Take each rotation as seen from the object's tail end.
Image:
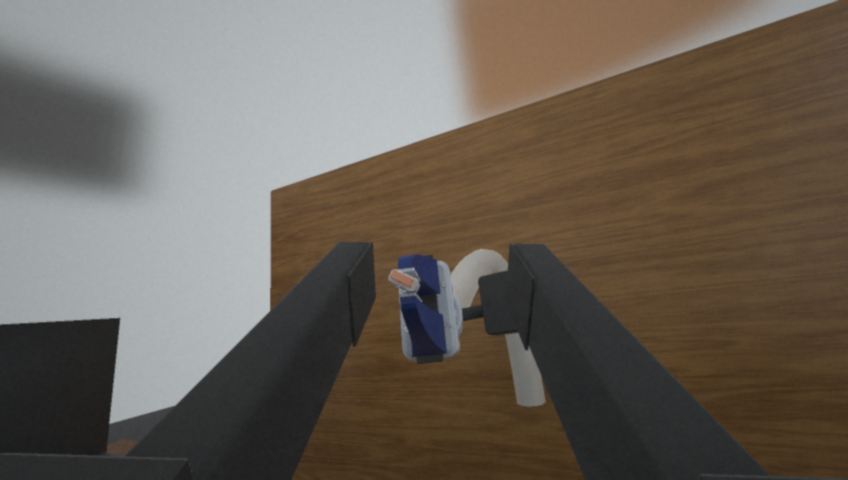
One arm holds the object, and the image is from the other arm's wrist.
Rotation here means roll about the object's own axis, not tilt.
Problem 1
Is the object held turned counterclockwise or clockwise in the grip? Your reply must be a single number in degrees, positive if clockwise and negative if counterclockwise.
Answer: -31
